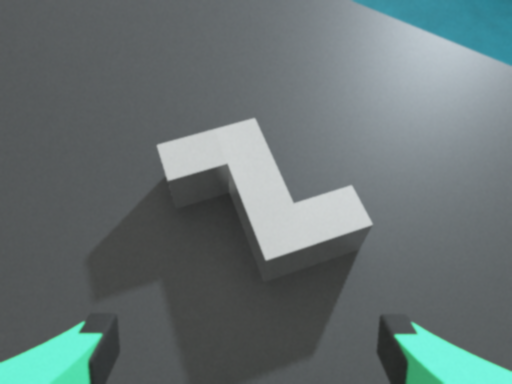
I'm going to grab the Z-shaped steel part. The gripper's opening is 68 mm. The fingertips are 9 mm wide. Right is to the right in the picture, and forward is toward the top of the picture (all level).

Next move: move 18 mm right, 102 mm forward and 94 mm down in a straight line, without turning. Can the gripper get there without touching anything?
No.
